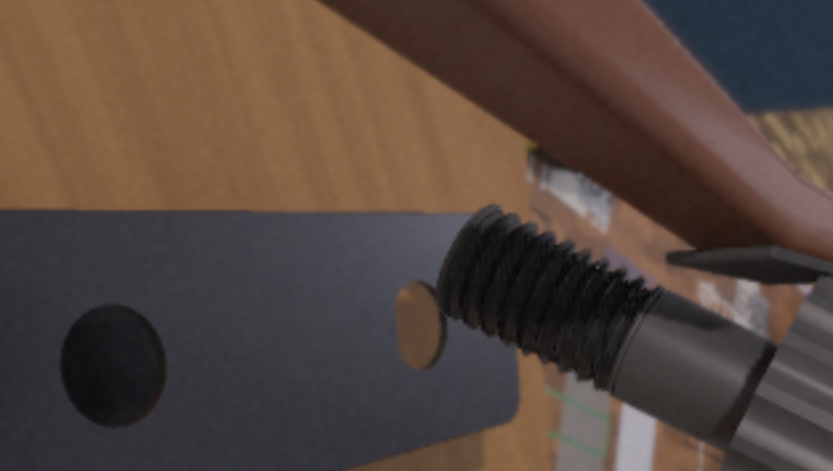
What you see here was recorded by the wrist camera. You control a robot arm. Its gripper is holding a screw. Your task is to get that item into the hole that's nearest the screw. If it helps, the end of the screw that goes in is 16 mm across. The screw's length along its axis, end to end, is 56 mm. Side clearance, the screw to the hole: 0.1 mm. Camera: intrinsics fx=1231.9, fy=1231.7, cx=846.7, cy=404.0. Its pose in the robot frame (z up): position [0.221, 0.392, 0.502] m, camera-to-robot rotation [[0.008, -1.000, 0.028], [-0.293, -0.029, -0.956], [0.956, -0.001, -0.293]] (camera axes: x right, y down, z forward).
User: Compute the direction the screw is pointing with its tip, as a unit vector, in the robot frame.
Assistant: [0.44, 0.28, -0.86]
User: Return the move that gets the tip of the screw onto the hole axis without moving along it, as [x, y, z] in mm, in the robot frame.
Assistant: [-13.6, 7.6, 0.0]
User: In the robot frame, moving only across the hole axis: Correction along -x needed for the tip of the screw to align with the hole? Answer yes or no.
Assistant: yes
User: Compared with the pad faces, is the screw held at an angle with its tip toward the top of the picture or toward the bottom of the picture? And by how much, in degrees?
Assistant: up, 26°
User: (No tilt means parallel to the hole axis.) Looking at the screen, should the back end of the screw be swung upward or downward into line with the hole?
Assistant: upward
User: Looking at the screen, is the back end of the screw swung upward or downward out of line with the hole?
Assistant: downward
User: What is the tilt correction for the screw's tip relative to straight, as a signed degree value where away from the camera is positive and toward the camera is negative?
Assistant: +15°
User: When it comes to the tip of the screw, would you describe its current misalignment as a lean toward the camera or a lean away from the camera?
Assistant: Toward
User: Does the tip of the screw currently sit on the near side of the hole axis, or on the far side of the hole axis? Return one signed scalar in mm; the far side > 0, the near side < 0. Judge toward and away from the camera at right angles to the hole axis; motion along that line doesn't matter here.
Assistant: 9.2
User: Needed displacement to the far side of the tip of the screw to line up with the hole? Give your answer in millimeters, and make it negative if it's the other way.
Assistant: -9.2
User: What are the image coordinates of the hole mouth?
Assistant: (115, 366)
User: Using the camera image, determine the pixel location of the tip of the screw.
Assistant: (466, 257)
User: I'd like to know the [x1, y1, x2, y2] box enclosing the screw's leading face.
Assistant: [435, 205, 496, 309]
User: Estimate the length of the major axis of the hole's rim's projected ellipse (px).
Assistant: 123 px
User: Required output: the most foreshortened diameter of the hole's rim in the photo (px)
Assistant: 106 px
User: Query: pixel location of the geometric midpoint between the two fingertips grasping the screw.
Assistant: (815, 429)
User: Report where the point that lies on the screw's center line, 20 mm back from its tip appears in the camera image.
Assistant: (609, 328)
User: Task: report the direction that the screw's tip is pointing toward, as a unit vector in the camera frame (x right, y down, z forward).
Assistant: [-0.90, -0.44, 0.00]
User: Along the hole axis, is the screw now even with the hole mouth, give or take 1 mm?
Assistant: no
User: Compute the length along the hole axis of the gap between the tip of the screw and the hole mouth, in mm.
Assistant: 47.8 mm
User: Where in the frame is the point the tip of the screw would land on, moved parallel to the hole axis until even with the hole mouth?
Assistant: (166, 270)
